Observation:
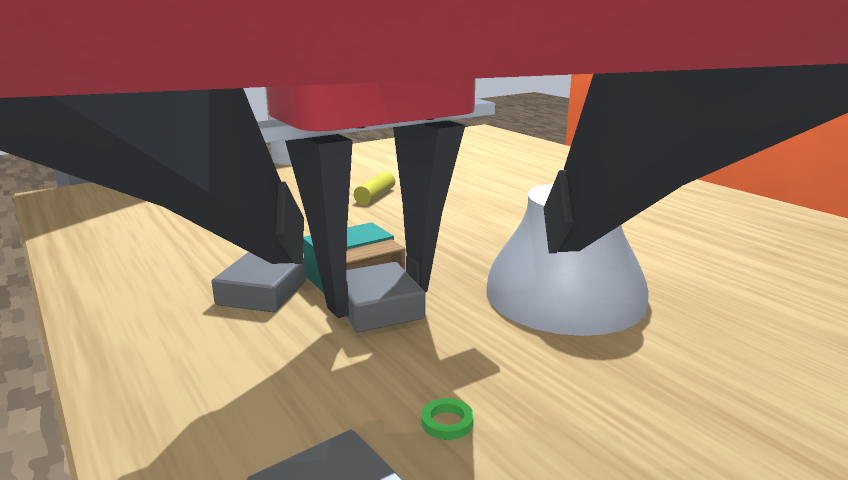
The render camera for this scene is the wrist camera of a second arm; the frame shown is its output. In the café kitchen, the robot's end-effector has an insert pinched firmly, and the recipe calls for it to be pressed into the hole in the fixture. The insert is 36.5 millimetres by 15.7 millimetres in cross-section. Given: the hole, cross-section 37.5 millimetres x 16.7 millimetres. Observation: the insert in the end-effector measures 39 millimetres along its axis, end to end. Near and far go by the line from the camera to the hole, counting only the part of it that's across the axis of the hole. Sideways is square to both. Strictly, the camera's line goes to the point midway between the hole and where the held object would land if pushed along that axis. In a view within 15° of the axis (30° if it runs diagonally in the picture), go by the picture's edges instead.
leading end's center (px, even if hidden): [365, 279]
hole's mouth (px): [372, 274]
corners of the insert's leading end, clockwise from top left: [333, 273], [395, 262], [395, 284], [335, 296]
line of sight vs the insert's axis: 31.0 degrees
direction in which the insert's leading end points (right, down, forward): [-0.40, -0.34, 0.85]
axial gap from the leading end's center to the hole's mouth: 4 mm
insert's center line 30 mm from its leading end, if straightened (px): [393, 301]
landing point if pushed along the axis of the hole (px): [361, 276]

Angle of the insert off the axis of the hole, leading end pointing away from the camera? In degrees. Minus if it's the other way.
6.0

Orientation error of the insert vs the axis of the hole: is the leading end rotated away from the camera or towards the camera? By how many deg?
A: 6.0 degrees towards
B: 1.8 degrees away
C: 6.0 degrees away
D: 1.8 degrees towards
C

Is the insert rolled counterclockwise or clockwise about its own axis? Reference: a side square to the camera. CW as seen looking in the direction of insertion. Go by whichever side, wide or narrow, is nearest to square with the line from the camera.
clockwise

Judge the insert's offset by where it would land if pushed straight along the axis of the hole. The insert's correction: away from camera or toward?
Away from the camera.

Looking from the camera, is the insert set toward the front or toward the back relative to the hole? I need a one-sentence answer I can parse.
It is set toward the front.

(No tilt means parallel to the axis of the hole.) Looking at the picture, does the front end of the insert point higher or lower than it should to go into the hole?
higher
